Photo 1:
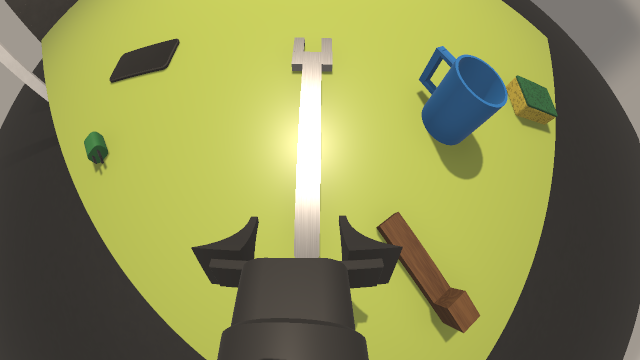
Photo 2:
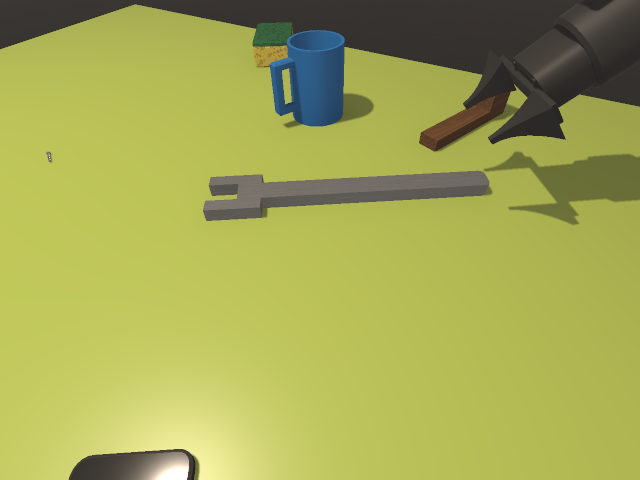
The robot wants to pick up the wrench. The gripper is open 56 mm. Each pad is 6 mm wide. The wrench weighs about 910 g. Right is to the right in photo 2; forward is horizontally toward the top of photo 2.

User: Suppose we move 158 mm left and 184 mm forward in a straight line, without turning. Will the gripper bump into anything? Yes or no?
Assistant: Yes
